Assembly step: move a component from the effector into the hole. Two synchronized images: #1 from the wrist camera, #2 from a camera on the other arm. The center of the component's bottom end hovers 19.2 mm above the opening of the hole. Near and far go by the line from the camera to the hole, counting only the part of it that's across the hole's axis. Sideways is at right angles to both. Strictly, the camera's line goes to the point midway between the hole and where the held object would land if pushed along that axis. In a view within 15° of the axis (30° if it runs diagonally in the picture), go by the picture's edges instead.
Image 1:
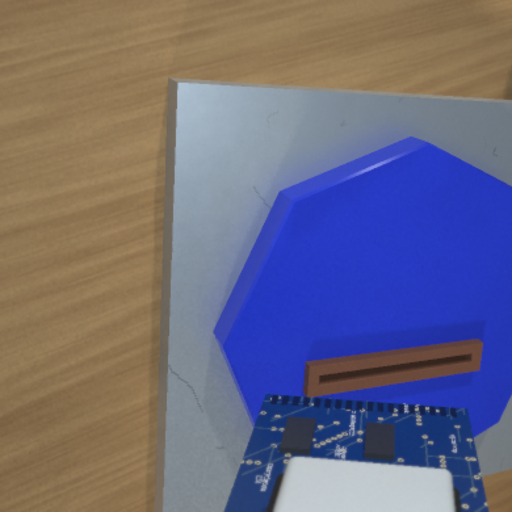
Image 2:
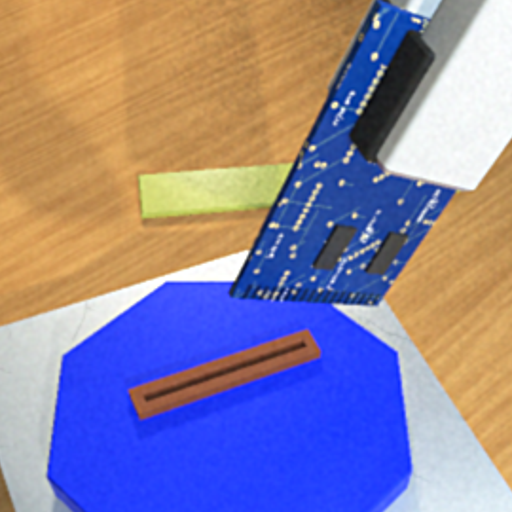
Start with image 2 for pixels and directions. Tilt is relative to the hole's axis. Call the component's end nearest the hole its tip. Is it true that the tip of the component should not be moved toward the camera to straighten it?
Yes
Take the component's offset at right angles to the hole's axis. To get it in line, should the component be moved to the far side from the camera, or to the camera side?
To the camera side, 3.4 mm.
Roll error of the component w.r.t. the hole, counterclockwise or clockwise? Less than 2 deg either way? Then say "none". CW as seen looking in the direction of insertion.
none
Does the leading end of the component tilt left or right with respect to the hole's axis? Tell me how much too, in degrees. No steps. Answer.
25 deg left
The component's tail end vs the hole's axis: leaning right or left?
Right
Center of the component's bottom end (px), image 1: (367, 404)
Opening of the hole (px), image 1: (400, 368)
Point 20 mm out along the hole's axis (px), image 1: (445, 410)
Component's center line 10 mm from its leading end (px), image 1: (365, 431)
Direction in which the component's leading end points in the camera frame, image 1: [-0.05, -0.21, 0.98]
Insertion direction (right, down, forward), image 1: [-0.49, -0.23, 0.84]
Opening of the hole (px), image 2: (226, 369)
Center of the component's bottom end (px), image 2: (307, 300)
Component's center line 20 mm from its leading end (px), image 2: (353, 224)
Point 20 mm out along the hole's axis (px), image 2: (221, 310)
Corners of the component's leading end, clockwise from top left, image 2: (227, 293), (373, 302), (376, 307), (230, 299)
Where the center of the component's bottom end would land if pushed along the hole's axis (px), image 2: (304, 357)
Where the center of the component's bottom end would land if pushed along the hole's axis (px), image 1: (329, 362)
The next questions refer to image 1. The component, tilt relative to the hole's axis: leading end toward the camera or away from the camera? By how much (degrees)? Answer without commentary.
20 deg away
